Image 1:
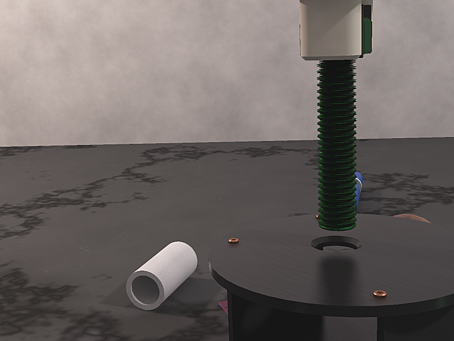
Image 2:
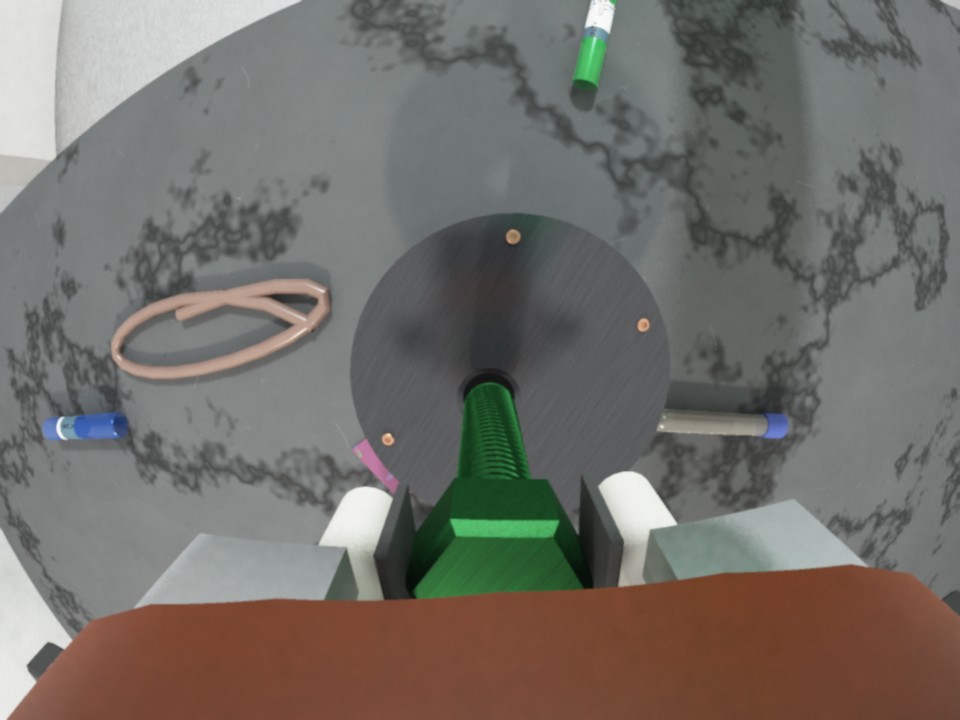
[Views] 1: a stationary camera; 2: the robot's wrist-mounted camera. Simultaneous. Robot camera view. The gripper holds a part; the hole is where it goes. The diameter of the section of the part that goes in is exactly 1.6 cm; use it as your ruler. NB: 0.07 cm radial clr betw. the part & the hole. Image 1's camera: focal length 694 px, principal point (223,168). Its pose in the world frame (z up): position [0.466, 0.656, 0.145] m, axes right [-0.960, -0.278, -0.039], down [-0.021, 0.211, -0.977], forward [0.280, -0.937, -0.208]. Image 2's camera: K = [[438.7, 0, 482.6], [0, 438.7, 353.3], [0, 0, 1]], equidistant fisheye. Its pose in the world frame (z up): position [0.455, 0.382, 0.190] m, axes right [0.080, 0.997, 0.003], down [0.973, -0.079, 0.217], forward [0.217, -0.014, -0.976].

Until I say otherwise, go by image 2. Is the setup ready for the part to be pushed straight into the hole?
Yes. It's lined up and straight, so push it straight in.
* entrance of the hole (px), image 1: (336,243)
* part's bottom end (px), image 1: (337,225)
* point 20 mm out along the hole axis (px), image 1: (336,196)
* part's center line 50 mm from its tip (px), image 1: (336,104)
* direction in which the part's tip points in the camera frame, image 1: [0.04, 0.98, 0.21]
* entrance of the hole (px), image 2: (489,399)
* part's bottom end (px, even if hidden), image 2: (489,405)
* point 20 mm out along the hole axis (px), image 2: (490,421)
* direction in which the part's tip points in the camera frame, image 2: [0.00, -0.22, 0.98]
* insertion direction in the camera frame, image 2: [0.00, -0.22, 0.98]
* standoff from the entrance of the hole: 8 mm
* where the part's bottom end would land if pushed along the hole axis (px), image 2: (489,398)
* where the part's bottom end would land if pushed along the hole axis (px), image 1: (337,243)
